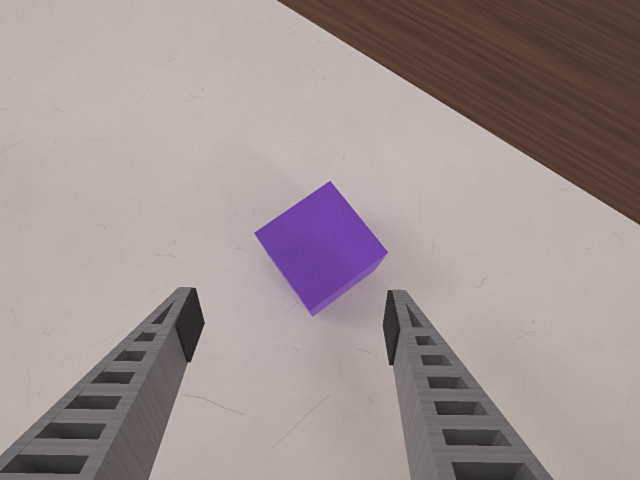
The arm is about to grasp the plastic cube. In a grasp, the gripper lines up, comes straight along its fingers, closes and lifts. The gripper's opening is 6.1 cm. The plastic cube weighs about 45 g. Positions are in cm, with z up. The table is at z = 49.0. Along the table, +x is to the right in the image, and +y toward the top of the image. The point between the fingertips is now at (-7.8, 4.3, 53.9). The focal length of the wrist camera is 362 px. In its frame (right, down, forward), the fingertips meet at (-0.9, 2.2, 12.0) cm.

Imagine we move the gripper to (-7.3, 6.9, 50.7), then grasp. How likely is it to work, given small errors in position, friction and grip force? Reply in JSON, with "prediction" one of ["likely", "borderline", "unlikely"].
{"prediction": "borderline"}
